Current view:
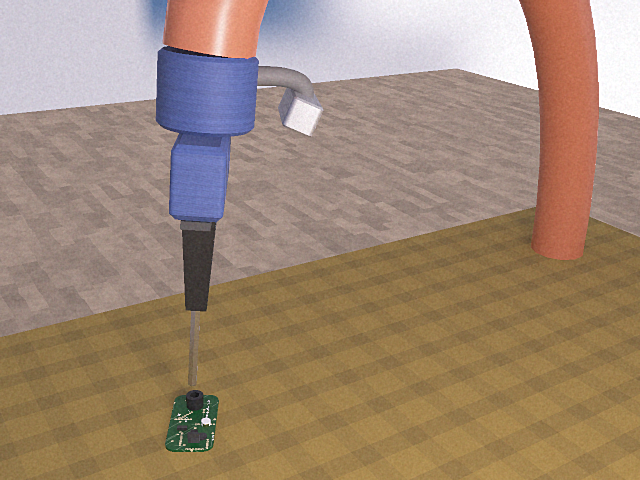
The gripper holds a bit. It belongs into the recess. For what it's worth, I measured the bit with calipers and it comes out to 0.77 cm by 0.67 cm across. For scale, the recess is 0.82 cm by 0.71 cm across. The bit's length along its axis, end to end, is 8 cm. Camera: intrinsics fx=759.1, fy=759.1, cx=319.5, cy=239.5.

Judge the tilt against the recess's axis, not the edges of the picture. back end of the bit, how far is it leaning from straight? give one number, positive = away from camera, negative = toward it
+4°

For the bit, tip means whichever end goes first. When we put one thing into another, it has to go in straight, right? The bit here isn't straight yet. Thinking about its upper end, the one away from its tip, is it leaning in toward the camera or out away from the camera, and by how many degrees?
Out away from the camera, 4 degrees.

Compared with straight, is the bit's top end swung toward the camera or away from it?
The top end is swung away from the camera.

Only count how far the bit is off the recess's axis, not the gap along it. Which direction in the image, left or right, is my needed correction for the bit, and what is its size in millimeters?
Right, 1.7 mm

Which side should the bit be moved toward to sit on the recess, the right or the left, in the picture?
right

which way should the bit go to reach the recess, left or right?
right

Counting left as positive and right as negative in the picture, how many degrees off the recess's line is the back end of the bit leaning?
-4°

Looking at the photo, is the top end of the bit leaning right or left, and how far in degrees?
Right, 4°

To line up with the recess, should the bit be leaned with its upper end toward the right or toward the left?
Its upper end should be leaned toward the left.

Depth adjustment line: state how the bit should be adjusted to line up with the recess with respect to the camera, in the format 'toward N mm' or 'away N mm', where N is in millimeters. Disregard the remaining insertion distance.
away 2.4 mm

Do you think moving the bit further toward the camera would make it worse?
Yes

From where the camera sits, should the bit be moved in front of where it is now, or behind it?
behind
